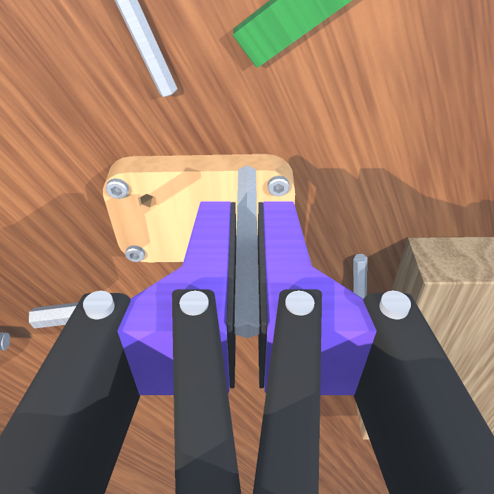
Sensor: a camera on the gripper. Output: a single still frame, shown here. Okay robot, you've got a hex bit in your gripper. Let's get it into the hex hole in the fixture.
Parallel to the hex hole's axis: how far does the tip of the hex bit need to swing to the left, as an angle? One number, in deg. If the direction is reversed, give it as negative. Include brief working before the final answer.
Tip at [246, 172]
50 mm back along its center line: [246, 330]
If it were straight, that would be at [246, 330]
The difference has a component of 0.0 px to the left
At about 5.25 px/mm, that's 0.0 / 5.25 = 0.0 mm
Its rear end leans asin(0.0 / 50) = 0° that way
So: 0
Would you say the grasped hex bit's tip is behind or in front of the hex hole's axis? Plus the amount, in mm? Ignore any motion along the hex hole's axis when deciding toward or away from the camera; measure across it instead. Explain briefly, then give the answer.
Tip at [246, 172], hex hole at [148, 201]
Gap along the axis ≈ 16.2 mm
Pushed straight in, it lands at [246, 139]
Its miss has a component of 76.3 px toward the viewer
Scale that way ≈ 2.65 px/mm
Offset = 76.3 / 2.65 = 28.8 mm
So: in front, 28.8 mm
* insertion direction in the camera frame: [0.00, -0.71, 0.71]
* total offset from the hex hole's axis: 39.7 mm
